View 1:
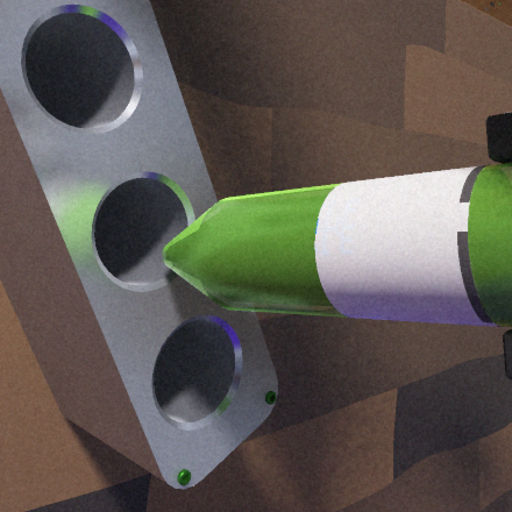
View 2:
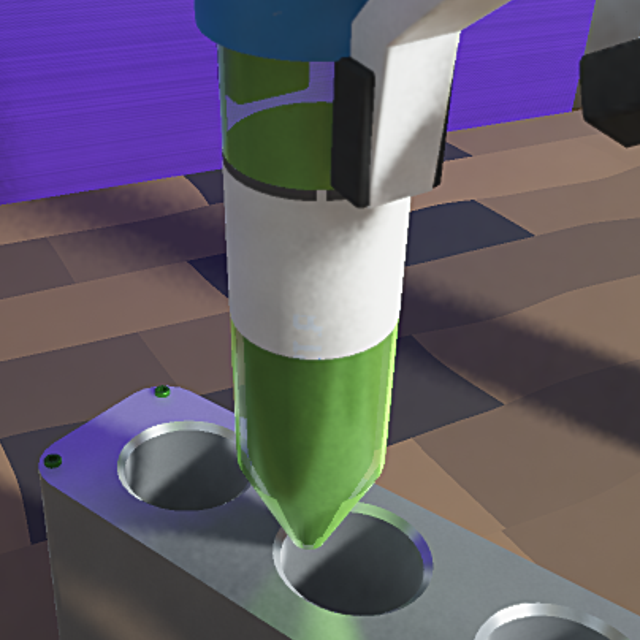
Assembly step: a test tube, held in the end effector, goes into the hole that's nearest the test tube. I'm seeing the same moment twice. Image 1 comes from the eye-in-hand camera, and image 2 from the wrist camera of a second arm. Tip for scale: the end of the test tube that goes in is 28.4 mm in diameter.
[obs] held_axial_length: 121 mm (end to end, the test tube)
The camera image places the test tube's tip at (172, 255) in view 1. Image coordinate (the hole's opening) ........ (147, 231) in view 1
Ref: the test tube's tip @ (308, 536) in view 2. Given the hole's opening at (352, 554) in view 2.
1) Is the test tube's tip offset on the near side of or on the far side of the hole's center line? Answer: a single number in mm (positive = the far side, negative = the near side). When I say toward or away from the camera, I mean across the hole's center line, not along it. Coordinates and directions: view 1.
7.6
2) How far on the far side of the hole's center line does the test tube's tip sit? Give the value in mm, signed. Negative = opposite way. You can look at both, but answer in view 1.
7.6
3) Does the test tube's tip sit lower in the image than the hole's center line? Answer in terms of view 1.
yes
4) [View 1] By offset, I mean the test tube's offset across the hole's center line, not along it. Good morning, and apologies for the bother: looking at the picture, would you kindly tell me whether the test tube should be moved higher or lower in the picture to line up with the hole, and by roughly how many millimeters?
Higher, by 5.9 mm
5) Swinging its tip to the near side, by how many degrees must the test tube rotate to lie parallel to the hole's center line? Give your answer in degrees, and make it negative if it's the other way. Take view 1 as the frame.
-5
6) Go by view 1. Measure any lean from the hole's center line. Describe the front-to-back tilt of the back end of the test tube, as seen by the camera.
Leaning away from the camera
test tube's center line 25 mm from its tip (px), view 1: (236, 253)
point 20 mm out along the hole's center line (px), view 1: (189, 234)
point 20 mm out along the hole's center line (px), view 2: (361, 480)
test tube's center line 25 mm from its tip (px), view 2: (310, 452)
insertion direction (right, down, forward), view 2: [-0.01, 0.84, 0.53]
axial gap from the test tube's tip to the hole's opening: 2.2 mm
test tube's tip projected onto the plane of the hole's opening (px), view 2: (307, 543)
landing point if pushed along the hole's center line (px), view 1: (167, 254)
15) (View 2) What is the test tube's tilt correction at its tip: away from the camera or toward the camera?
The tip needs 7° toward the camera.
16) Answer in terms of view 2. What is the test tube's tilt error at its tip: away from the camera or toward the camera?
The tip is off by 7° away from the camera.
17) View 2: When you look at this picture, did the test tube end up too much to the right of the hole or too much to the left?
left
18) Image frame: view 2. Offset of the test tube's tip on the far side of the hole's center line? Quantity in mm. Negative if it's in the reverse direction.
1.5
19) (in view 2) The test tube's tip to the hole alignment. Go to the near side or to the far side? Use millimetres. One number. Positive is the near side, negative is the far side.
1.5
